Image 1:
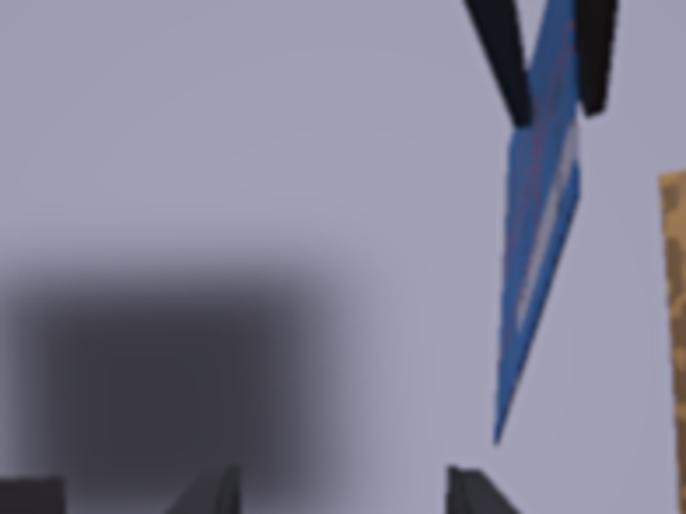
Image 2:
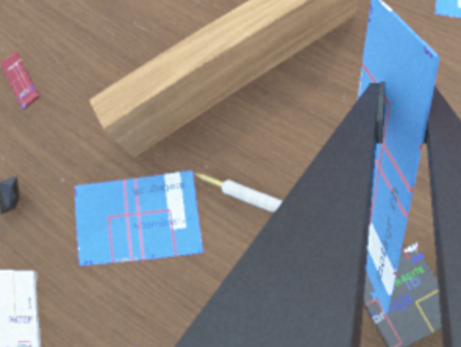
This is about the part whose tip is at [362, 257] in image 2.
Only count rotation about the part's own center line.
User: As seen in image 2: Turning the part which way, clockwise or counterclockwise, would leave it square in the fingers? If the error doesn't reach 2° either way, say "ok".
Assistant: clockwise
